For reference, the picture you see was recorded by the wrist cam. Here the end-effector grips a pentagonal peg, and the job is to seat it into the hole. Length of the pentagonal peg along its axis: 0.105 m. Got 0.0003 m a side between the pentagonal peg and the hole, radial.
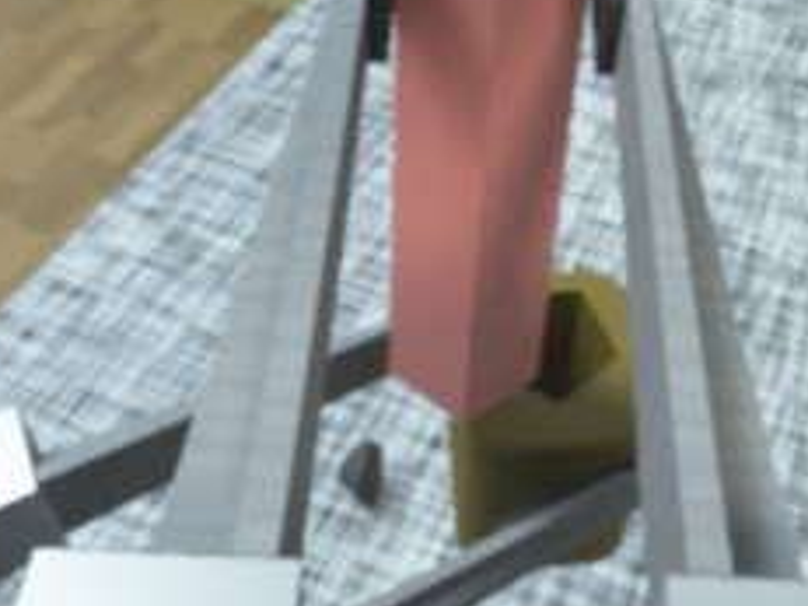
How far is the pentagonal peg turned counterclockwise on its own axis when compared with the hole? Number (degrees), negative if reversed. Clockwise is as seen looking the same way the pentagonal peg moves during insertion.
-5
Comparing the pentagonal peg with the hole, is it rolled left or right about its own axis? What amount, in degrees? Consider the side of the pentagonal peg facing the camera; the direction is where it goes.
5° left
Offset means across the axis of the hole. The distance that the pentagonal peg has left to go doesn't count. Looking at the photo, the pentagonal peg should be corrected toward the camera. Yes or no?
No
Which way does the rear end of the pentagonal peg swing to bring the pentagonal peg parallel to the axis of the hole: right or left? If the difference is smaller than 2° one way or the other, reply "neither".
neither
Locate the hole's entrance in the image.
(549, 340)
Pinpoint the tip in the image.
(463, 358)
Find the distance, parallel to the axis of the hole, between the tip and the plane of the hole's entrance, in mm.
13.7 mm
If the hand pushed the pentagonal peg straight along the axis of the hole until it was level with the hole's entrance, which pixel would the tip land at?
(459, 408)
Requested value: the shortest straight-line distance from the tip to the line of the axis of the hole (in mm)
20.2
